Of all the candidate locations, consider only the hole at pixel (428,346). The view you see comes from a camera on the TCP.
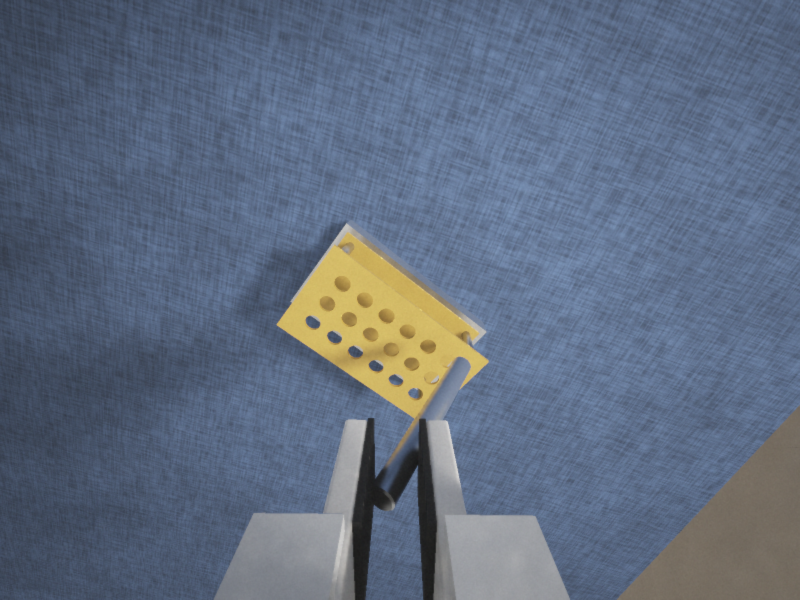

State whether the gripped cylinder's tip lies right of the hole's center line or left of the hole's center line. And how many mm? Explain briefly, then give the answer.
Leading end at (461, 364), hole at (428, 346)
Gap along the axis ≈ 29.0 mm
Pushed straight in, it lands at (455, 331)
Its miss has a component of 28.9 px right
Scale that way ≈ 2.08 px/mm
Offset = 28.9 / 2.08 = 13.9 mm
So: Right, 13.9 mm
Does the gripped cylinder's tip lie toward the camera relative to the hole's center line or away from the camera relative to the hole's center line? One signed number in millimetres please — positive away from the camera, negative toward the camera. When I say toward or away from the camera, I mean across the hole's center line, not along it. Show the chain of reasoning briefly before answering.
Leading end at (461, 364), hole at (428, 346)
Gap along the axis ≈ 29.0 mm
Pushed straight in, it lands at (455, 331)
Its miss has a component of 12.3 px toward the camera
Scale that way ≈ 1.84 px/mm
Offset = 12.3 / 1.84 = 6.7 mm
So: -6.7
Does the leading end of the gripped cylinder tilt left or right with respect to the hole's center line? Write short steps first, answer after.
Leading end at (461, 364)
50 mm back along its center line: (408, 453)
If it were straight, that would be at (481, 464)
The difference has a component of 72.1 px left
At about 3.62 px/mm, that's 72.1 / 3.62 = 19.9 mm
Its back end leans asin(19.9 / 50) = 23° that way, so its leading end points right
So: Right
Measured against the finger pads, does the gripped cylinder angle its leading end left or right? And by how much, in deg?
Right, 26°
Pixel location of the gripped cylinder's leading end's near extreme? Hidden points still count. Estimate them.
(461, 357)
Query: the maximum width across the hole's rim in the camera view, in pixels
16 px
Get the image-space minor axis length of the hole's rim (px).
14 px
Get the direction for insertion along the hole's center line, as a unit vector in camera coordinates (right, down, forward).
[0.06, -0.37, 0.93]
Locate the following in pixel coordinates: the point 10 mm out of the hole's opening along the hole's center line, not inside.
(428, 357)
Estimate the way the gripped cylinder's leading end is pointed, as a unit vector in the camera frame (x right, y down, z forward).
[0.45, -0.36, 0.82]
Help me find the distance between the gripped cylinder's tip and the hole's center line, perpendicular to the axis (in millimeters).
15.4 mm
